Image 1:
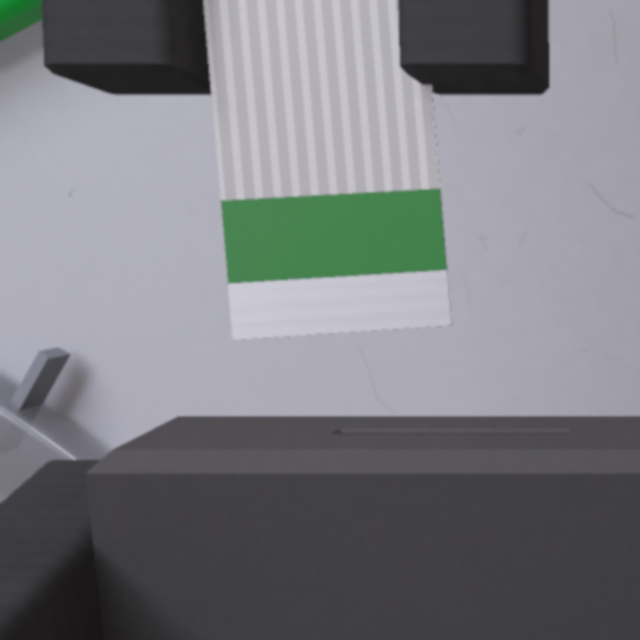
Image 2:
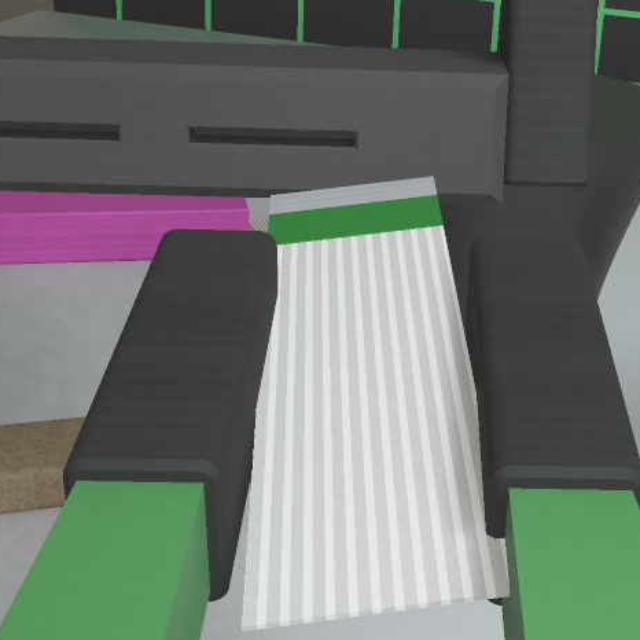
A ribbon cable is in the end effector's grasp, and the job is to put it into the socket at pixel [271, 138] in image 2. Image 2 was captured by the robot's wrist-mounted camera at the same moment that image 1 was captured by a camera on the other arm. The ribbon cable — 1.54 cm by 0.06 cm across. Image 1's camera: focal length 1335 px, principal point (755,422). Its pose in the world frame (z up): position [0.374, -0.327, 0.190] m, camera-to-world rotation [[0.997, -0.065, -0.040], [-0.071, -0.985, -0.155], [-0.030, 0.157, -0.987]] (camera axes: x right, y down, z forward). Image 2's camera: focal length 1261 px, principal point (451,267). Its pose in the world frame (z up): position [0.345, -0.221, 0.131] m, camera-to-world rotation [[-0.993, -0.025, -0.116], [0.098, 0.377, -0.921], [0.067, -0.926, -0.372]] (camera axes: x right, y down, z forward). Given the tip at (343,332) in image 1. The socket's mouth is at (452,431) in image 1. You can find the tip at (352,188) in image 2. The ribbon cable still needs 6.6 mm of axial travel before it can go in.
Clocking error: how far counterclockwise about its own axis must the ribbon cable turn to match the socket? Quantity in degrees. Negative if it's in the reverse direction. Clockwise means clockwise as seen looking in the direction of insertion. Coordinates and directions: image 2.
-7.5
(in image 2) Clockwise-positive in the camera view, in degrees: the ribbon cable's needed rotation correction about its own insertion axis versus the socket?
7.5°
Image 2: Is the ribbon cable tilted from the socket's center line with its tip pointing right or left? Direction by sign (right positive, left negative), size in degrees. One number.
-3.8
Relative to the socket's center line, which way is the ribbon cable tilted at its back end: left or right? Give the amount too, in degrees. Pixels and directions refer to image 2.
Right, 3.8°
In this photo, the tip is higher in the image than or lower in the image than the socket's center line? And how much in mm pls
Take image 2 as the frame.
Lower, 3.4 mm
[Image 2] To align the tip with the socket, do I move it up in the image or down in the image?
Up
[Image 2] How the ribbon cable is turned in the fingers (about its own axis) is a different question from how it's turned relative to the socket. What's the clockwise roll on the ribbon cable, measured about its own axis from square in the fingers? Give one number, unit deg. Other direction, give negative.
-7.1
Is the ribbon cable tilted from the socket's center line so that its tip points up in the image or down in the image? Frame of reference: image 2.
Up
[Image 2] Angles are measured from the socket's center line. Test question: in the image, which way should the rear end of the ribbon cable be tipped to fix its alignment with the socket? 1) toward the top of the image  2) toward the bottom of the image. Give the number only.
1
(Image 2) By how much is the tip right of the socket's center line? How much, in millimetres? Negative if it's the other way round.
8.1
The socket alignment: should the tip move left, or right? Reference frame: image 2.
Left
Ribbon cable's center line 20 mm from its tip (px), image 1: (320,55)
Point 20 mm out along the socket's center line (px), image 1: (437,145)
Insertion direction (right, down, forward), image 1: [0.00, 0.98, 0.22]
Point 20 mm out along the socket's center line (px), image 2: (246,191)
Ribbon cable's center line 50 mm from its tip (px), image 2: (375,548)
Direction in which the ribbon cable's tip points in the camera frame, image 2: [-0.10, -0.48, 0.87]
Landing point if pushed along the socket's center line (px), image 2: (355,171)
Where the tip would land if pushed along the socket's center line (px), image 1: (349,421)
